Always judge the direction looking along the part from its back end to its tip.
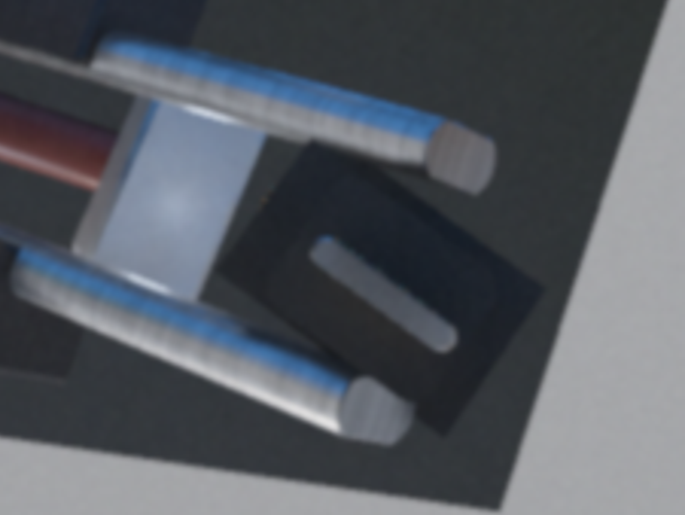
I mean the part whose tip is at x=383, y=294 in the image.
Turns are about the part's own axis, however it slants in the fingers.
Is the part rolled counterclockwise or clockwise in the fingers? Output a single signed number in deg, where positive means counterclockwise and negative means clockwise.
17
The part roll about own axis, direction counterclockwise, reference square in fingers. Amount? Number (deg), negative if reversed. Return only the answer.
17
